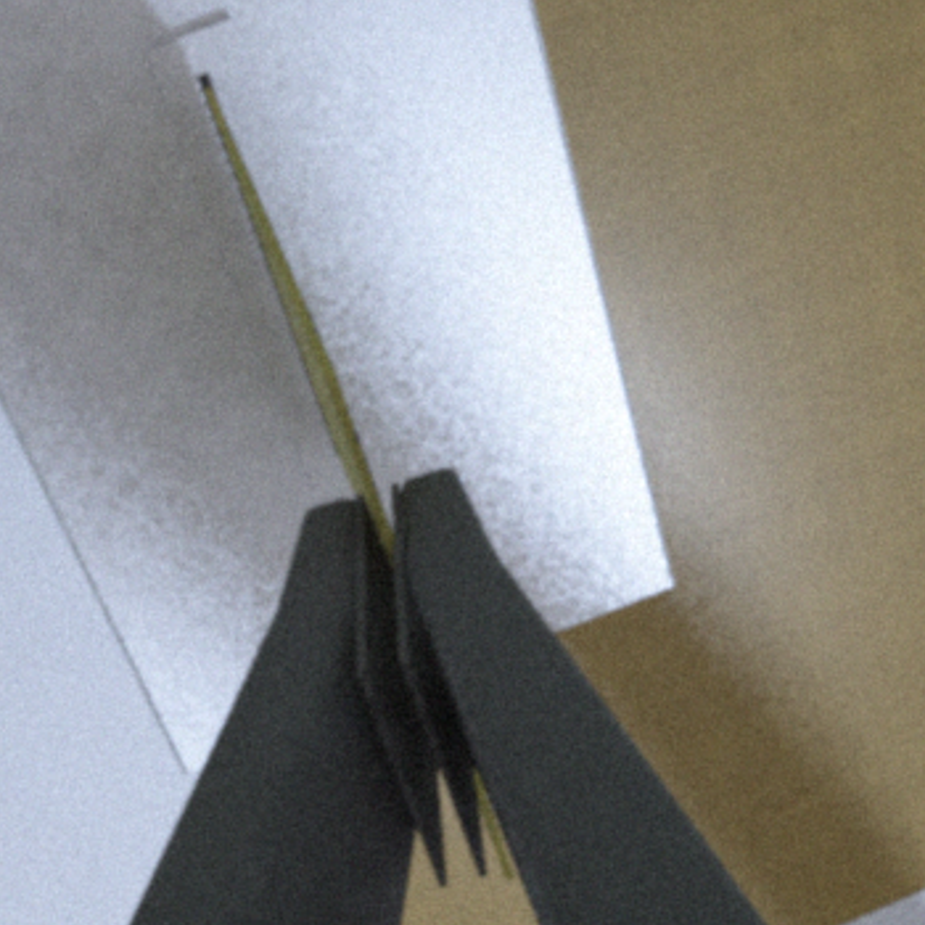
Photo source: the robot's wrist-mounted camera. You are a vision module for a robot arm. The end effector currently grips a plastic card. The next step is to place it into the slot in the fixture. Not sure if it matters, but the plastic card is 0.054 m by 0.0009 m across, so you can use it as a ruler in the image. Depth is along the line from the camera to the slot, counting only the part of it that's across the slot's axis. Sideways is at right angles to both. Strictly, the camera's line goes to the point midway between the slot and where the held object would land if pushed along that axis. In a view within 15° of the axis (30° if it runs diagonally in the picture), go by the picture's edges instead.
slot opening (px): (277, 278)
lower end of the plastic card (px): (282, 290)
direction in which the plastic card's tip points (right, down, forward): [-0.18, -0.54, 0.82]
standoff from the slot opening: 4.6 mm
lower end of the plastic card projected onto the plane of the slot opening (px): (276, 280)
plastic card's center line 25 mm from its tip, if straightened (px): (314, 355)

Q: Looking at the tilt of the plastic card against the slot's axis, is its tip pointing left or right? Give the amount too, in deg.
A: 1.7° right

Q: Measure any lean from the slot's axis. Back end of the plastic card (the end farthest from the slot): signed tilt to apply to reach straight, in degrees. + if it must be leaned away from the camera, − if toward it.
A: -2.8°

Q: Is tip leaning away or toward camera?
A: toward
